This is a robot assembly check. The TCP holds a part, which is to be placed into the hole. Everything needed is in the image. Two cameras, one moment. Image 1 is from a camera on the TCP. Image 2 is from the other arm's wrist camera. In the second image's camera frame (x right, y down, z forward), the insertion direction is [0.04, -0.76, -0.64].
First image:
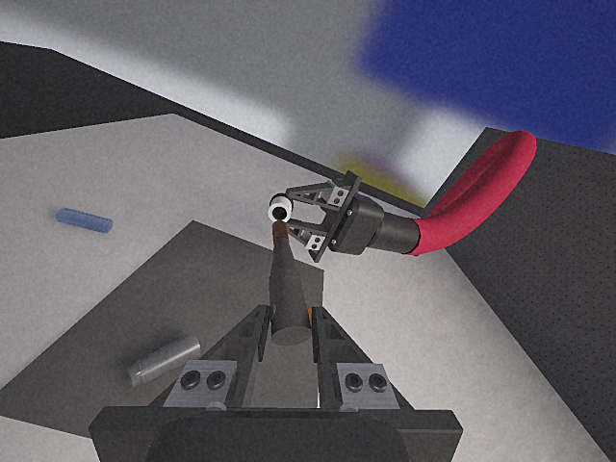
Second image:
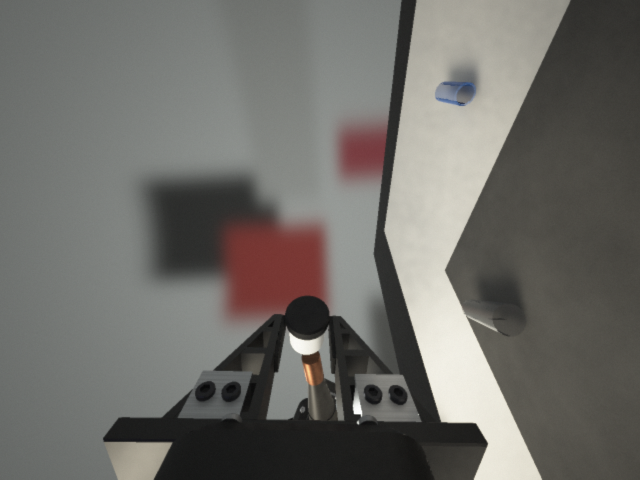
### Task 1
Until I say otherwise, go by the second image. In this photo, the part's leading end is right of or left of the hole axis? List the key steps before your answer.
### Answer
Tip at (310, 356), hole at (307, 337)
Gap along the axis ≈ 17.5 mm
Pushed straight in, it lands at (311, 341)
Its miss has a component of 4.3 px right
Scale that way ≈ 1.82 px/mm
Offset = 4.3 / 1.82 = 2.4 mm
Answer: Right
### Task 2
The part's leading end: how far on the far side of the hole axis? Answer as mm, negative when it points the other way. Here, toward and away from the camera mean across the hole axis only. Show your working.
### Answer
The second image: tip at (310, 356), hole at (307, 337)
The first image: tip at (279, 225), hole at (279, 213)
Let g be the gap along the axis, d the offset away from the second image's camera, and s the offset to the right in the second image
s ≈ 2.4 mm
In the second image it looks 10.4 mm out along the axis: 0.46 g - 0.89 d + 0.02 s = 10.4
In the first image it looks 2.2 mm across the axis (right is positive): -0.99 d - 0.12 s = 2.2
Solving: g = 17.6 mm, d = -2.5 mm
Answer: -2.5
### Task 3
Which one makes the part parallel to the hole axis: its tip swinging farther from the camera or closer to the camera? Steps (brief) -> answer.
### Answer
Tip at (310, 356)
50 mm back along its center line: (321, 405)
If it were straight, that would be at (309, 386)
The difference has a component of 19.2 px closer to the camera
At about 1.62 px/mm, that's 19.2 / 1.62 = 11.9 mm
Its rear end leans asin(11.9 / 50) = 14° that way, so its tip points farther from the camera
Answer: Closer
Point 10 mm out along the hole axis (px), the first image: (278, 218)
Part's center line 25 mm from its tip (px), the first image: (281, 248)
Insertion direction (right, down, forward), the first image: [-0.02, -0.44, 0.90]
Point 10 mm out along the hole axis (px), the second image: (306, 345)
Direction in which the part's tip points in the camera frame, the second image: [-0.13, -0.89, -0.44]
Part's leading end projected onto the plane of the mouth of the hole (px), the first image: (281, 217)
